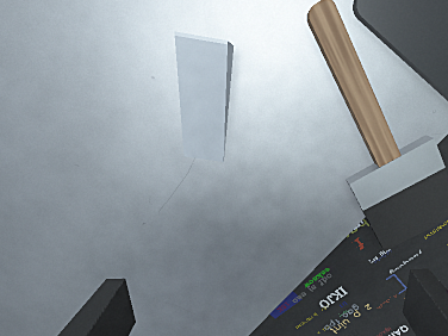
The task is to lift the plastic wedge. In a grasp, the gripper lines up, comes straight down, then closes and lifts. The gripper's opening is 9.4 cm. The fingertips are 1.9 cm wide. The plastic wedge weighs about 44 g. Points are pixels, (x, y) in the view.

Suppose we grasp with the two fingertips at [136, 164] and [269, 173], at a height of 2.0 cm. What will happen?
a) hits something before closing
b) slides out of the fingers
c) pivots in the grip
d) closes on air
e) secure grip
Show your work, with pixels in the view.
Way in: clear.
Between the pads: nothing. They close 1.4 cm short of it.
Answer: d
